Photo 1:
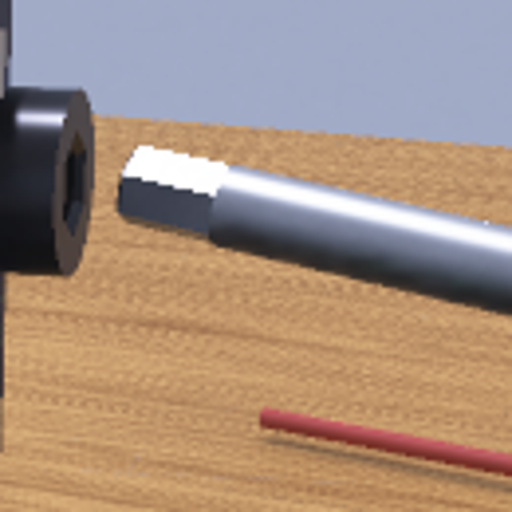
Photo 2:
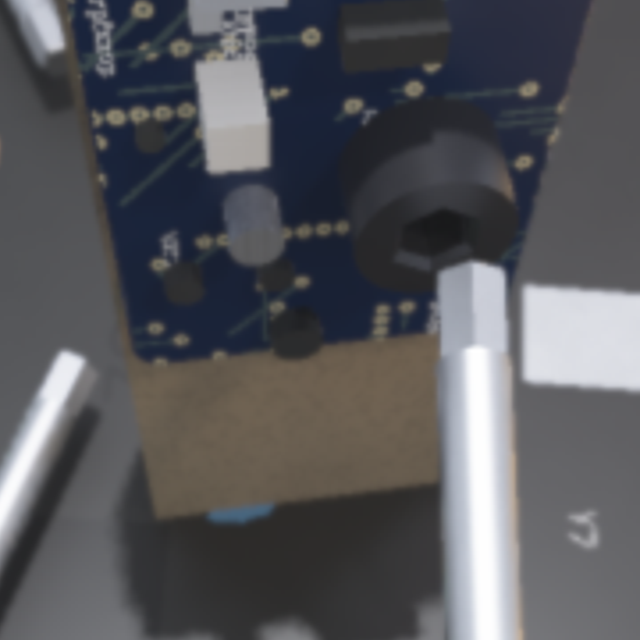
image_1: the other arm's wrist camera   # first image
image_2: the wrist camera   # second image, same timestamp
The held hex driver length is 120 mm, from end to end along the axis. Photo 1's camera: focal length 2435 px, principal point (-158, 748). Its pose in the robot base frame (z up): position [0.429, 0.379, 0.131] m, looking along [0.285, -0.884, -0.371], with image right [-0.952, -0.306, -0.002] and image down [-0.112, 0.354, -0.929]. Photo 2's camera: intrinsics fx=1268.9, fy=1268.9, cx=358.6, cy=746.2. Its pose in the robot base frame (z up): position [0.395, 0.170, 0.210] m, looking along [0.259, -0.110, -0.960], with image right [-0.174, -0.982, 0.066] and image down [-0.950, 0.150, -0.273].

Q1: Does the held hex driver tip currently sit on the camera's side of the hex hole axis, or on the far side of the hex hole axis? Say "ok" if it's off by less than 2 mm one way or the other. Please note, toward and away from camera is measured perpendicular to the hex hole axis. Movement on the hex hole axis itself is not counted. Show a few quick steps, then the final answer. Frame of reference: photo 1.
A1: Photo 1: tip at (128, 183), hex hole at (74, 184)
Photo 2: tip at (470, 276), hex hole at (436, 240)
Let g be the gap along the axis, d the offset away from photo 1's camera, and s the offset downward in photo 1
s ≈ -0.3 mm
In photo 1 it looks 5.3 mm out along the axis: 0.98 g + 0.21 d = 5.3
In photo 2 it looks 2.7 mm across the axis (right is positive): 0.91 d - 0.41 s = 2.7
Solving: g = 4.8 mm, d = 2.8 mm
Answer: far side
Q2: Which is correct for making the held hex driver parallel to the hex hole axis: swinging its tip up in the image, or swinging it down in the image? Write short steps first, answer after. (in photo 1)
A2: Tip at (128, 183)
30 mm back along its center line: (421, 251)
If it were straight, that would be at (435, 198)
The difference has a component of 53.8 px down in the image
At about 10.7 px/mm, that's 53.8 / 10.7 = 5.0 mm
Its back end leans asin(5.0 / 30) = 10° that way, so its tip points up in the image
Answer: down
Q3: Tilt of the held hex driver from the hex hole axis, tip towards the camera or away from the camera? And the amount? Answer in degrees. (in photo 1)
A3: away, 7 deg
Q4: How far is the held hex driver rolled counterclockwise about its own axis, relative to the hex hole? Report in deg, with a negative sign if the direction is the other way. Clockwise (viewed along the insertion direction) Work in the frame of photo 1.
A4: 7
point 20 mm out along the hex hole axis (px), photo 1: (276, 193)
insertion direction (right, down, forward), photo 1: [-0.95, -0.11, 0.28]
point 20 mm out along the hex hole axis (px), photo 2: (472, 401)
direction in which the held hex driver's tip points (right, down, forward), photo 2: [-0.02, -0.99, 0.13]
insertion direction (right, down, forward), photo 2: [-0.17, -0.95, 0.26]
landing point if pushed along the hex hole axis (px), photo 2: (461, 238)
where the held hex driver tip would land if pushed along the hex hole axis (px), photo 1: (81, 181)
